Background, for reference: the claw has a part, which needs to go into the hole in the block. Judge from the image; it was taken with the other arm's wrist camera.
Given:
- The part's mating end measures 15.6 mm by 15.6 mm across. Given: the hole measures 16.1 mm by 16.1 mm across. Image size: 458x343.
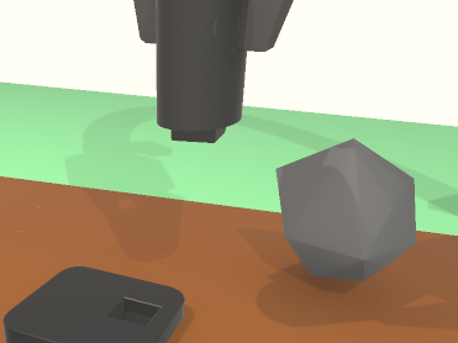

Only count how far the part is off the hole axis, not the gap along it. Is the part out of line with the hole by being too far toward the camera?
No
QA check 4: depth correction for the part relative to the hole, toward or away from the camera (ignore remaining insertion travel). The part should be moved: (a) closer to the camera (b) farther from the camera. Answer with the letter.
a
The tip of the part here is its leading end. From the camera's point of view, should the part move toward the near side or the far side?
Toward the near side.
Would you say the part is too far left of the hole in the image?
No
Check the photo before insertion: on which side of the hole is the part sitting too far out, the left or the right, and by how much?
The right, 18.8 mm
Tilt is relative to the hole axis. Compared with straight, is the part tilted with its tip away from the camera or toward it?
It's tilted with its tip away from the camera.
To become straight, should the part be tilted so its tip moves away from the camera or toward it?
It should be tilted so its tip moves toward the camera.
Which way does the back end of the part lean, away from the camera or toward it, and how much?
Toward the camera, 2 degrees.
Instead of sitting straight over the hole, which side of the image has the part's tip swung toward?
Right
